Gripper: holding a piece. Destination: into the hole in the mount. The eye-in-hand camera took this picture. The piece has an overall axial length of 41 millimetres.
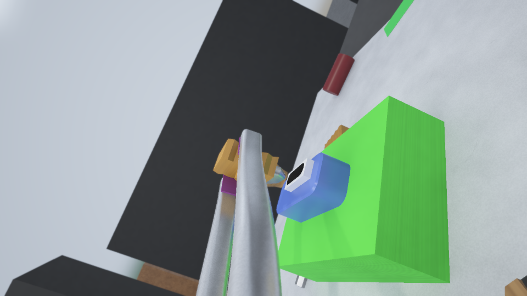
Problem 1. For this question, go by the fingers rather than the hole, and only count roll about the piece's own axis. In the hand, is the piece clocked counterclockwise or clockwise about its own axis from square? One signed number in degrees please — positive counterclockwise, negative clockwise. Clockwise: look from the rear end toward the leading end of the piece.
-31.2
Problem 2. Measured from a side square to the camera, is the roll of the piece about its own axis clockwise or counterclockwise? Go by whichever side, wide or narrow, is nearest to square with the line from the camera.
counterclockwise
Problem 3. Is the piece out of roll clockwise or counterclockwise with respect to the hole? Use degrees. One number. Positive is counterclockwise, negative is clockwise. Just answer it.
-2.9
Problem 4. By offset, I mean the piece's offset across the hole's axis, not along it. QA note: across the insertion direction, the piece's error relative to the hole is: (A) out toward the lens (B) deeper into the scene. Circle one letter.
A
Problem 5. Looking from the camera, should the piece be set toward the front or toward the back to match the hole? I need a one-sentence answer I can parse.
It should be set toward the back.
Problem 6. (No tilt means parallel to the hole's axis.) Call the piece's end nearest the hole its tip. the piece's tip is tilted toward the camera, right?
no
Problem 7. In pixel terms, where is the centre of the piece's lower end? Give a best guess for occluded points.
(281, 179)
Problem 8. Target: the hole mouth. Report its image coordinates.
(294, 174)
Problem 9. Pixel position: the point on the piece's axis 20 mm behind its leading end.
(252, 167)
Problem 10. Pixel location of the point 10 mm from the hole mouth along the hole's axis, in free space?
(281, 168)
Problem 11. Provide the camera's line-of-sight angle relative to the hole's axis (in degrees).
74.6
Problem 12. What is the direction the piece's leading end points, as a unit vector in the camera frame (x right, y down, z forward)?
[0.91, 0.37, 0.20]
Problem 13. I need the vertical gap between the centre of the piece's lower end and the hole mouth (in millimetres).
9
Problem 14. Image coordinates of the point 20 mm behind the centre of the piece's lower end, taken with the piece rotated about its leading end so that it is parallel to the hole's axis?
(252, 167)
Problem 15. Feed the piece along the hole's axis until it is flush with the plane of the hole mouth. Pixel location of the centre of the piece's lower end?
(294, 184)
